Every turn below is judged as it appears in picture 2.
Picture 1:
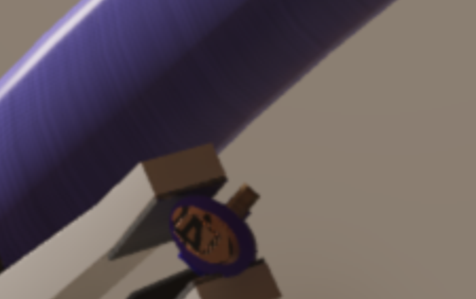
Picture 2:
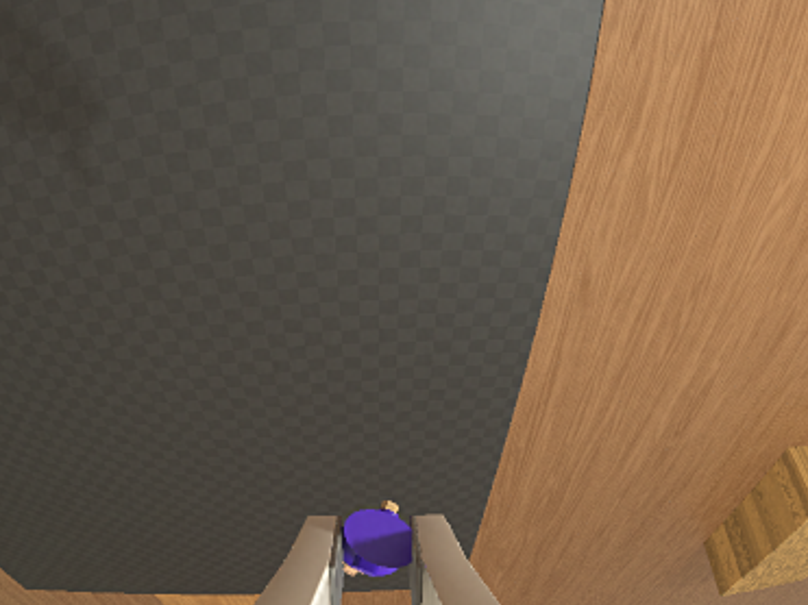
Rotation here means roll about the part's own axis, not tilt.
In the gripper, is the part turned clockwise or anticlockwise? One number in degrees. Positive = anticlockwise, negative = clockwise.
-23
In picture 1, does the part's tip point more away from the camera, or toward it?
Toward
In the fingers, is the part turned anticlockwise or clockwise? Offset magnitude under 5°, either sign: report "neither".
Clockwise
